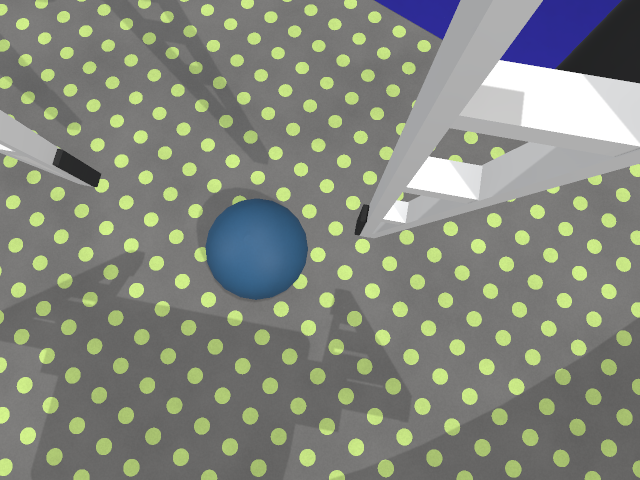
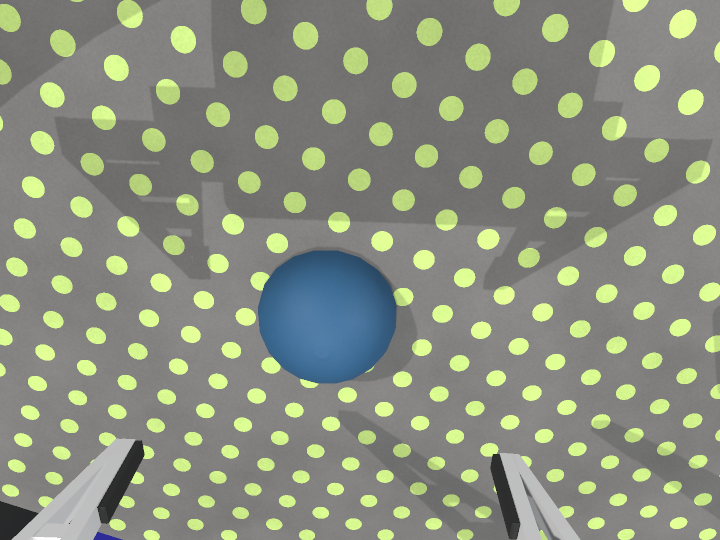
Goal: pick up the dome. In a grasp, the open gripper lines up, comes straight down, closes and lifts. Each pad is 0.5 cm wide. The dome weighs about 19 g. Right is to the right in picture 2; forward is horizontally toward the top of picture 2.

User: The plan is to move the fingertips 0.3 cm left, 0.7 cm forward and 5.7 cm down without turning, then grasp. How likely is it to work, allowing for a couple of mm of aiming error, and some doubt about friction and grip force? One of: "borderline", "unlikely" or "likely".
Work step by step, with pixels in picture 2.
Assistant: Open fingertips: (195, 313) and (451, 322)
Their height above the table: 0.6 cm
Way in: clear.
The fingers overlap it by 1.9 cm from their tips.
Width at the pads: 4.6 cm
Once gripped, the pads press on it about 15° from head-on.
Weight: about 19 g
Center of mass: (325, 326), 0.2 cm horizontally from the middle of where it's gripped
The pads can hold that.
Answer: likely
